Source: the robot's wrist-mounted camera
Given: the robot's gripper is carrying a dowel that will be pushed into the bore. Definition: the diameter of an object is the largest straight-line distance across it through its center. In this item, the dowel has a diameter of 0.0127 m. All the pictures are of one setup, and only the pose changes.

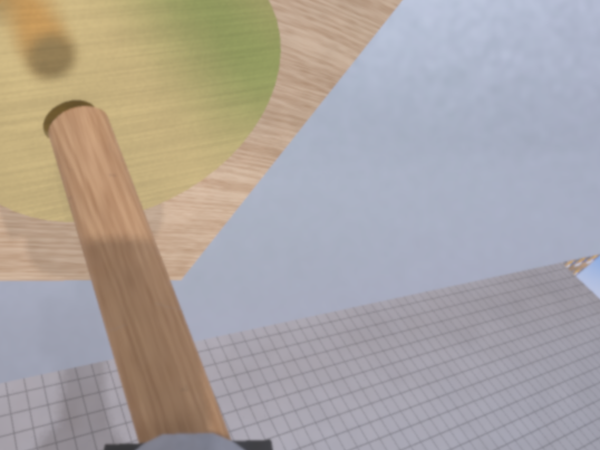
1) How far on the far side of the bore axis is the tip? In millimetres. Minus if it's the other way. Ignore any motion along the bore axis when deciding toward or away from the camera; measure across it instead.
-10.7
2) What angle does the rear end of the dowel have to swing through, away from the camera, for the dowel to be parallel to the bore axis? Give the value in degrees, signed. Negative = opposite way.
-10
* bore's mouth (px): [71, 122]
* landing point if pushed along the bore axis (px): [63, 88]

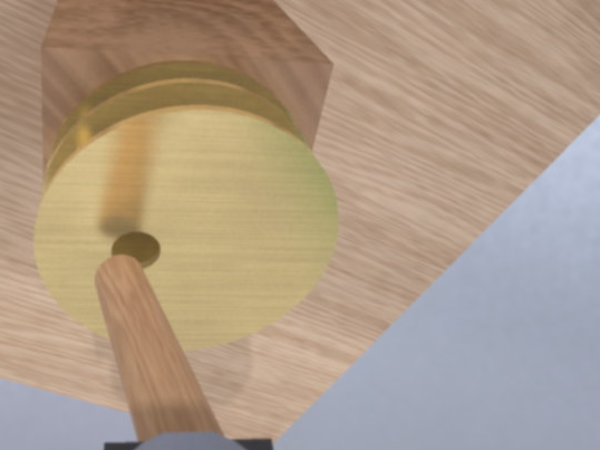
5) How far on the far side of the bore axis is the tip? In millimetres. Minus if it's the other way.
0.2
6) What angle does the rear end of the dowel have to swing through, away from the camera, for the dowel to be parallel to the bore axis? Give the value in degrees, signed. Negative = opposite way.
18
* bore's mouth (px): [135, 251]
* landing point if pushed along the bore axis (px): [118, 252]

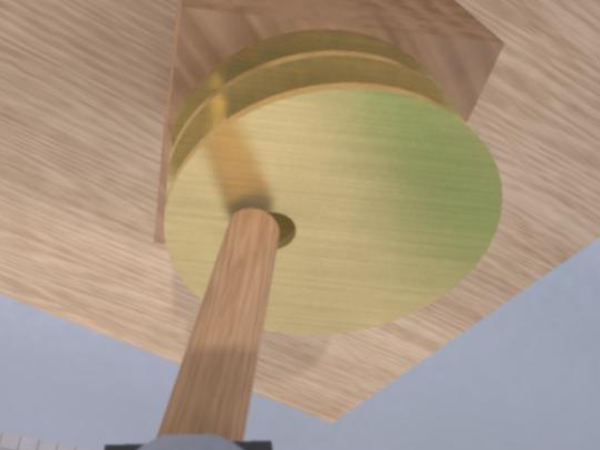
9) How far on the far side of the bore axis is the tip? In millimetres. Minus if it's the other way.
-4.8
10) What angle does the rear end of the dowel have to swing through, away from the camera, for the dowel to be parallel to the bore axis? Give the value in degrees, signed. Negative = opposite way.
12
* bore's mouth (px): [269, 231]
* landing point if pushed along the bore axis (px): [253, 219]

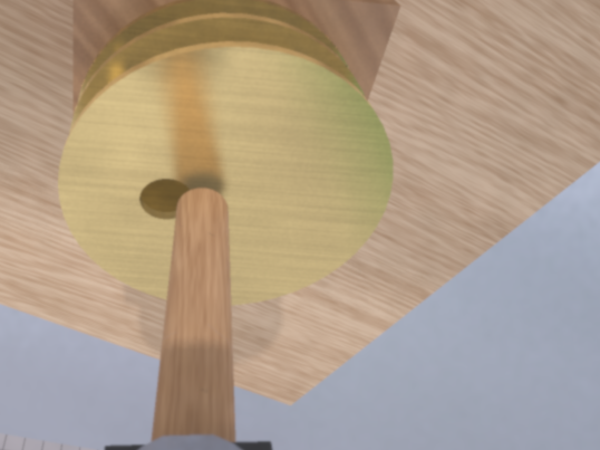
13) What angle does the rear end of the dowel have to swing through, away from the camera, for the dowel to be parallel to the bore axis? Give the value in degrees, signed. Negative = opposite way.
6
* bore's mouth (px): [166, 199]
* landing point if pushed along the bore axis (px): [202, 199]

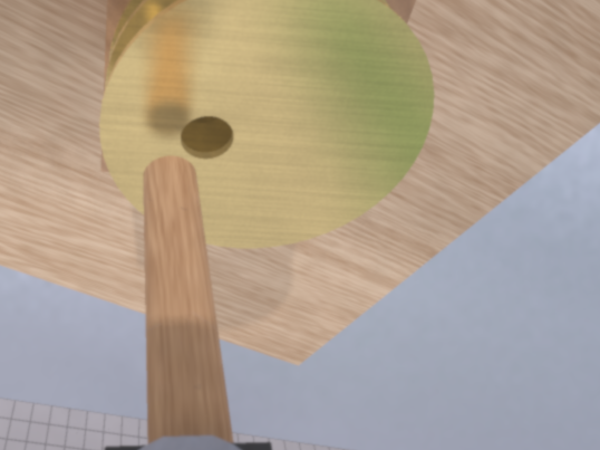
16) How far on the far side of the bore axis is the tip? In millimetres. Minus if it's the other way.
1.5
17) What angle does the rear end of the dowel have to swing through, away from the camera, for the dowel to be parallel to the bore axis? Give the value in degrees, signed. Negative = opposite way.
-1
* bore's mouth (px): [207, 138]
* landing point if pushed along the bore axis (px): [168, 145]

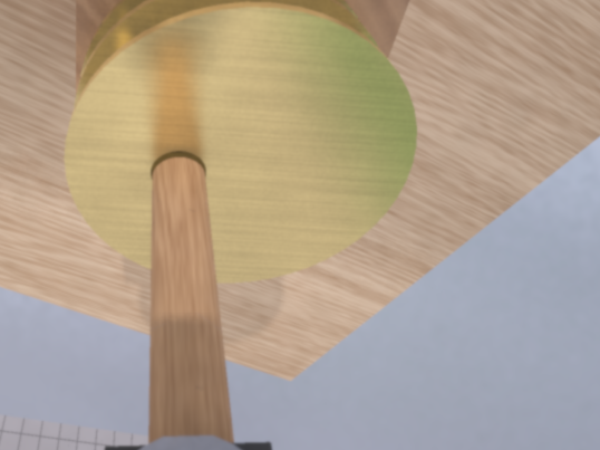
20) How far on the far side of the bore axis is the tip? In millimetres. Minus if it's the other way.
0.0
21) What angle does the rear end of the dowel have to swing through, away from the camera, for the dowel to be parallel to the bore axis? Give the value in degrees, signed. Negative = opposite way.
0
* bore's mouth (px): [178, 173]
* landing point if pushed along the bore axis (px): [178, 173]

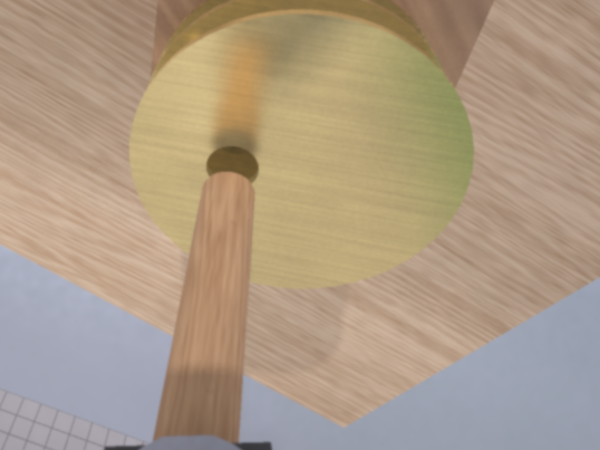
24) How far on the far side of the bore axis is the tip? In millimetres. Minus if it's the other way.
-0.1
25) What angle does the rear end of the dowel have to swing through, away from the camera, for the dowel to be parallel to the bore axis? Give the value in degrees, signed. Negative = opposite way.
0
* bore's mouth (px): [232, 168]
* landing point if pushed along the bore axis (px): [231, 167]

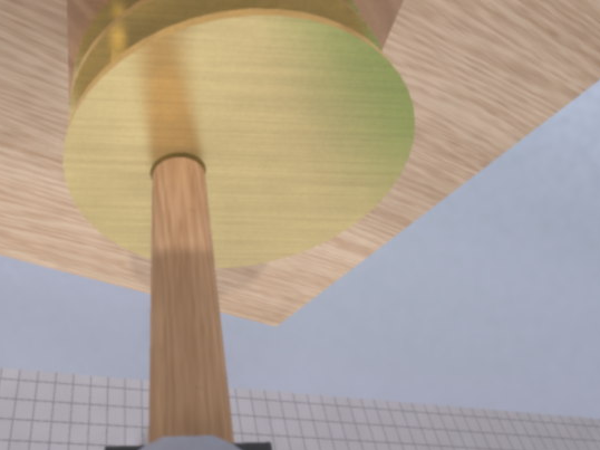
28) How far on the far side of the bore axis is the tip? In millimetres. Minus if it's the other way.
0.1
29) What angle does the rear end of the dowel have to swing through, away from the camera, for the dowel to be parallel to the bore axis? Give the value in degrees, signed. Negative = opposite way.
6
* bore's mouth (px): [178, 172]
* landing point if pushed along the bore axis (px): [178, 172]
